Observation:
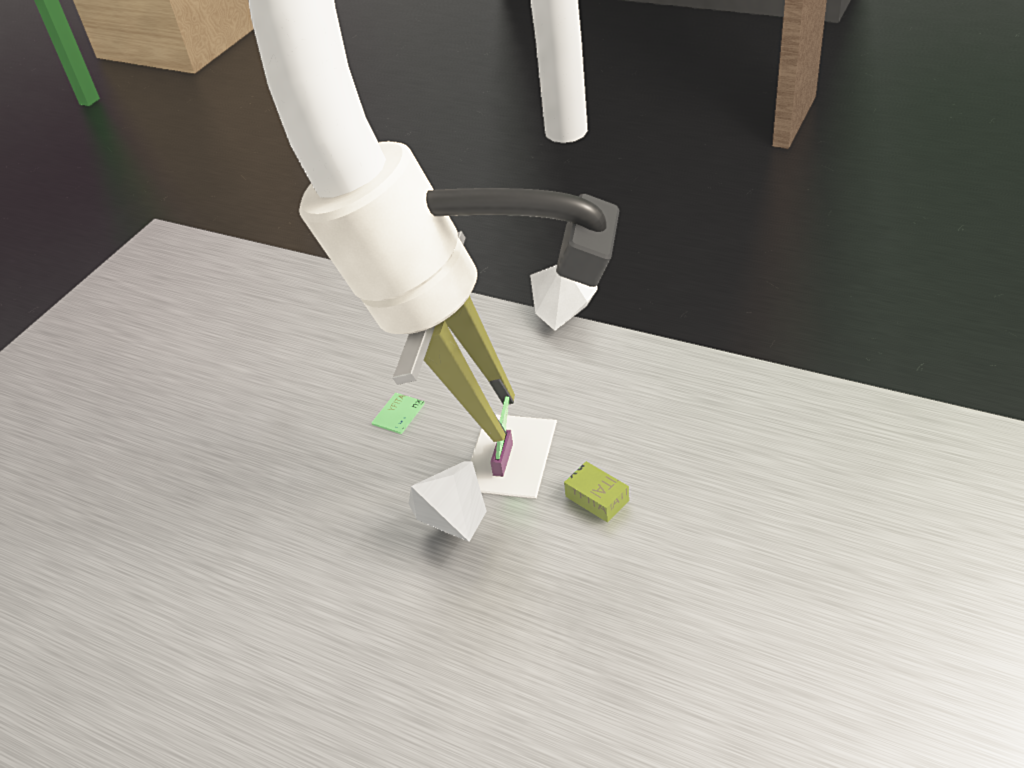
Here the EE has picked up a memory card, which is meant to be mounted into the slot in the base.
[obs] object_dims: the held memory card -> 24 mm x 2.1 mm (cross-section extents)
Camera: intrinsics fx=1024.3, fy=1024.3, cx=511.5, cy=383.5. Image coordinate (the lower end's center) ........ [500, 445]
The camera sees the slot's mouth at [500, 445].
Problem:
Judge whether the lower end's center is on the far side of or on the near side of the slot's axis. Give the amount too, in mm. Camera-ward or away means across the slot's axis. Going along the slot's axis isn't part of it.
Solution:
4.8 mm to the near side
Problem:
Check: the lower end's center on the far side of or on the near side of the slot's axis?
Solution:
Near side
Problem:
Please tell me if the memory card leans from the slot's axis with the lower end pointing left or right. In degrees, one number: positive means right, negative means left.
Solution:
-10
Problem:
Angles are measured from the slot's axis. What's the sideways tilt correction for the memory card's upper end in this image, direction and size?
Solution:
Left, 10°
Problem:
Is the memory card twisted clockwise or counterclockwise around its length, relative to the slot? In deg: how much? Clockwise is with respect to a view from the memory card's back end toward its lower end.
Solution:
3° counterclockwise
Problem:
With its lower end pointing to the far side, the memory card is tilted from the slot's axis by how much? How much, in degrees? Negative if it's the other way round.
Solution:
0
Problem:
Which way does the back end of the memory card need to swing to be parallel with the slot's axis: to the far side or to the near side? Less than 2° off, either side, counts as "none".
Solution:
none
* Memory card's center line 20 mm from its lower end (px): [502, 423]
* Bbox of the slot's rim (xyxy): [494, 431, 507, 460]
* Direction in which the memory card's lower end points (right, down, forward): [-0.07, 0.74, 0.67]
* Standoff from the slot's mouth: 4.9 mm
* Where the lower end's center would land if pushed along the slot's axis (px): [501, 450]
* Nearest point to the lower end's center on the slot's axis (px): [500, 440]
